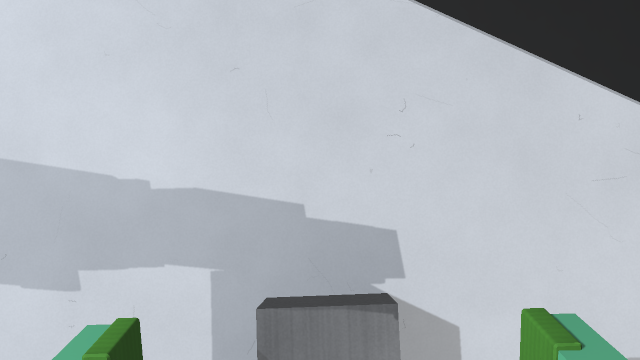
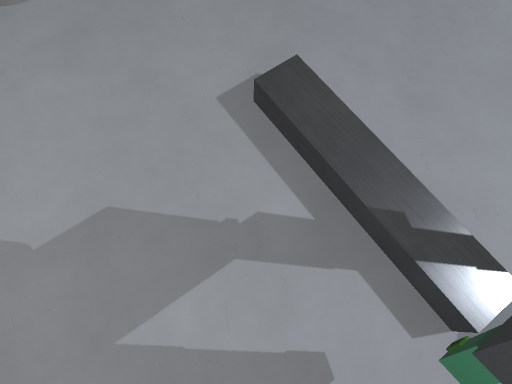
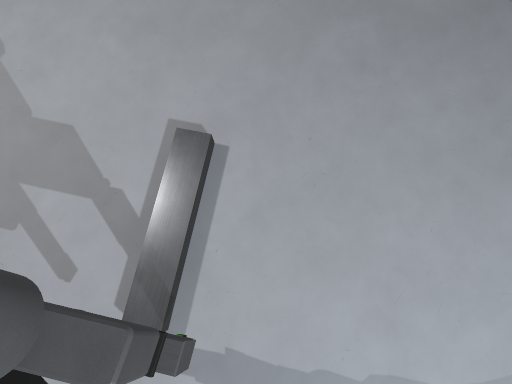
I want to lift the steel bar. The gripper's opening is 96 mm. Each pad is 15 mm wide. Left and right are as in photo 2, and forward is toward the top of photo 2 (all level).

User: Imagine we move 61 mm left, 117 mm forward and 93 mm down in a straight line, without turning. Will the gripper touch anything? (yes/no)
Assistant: yes
